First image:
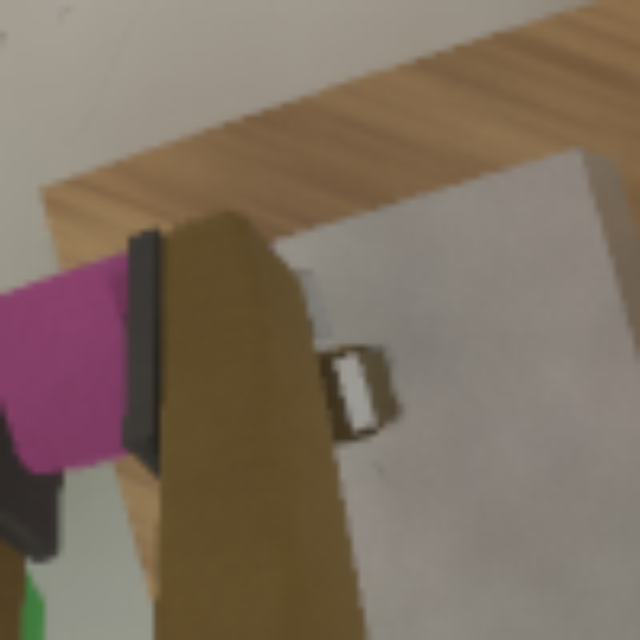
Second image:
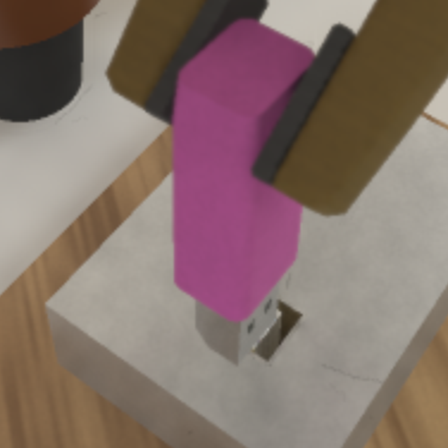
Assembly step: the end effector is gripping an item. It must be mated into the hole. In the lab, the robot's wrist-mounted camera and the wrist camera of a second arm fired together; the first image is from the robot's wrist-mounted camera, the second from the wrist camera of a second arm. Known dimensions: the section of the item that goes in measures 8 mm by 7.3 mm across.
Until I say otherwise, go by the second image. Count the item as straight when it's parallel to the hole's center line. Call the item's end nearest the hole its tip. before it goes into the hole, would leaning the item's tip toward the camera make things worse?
yes
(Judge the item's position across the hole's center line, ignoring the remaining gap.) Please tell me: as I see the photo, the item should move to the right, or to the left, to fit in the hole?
To the right
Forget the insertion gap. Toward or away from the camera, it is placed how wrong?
Too much toward the camera
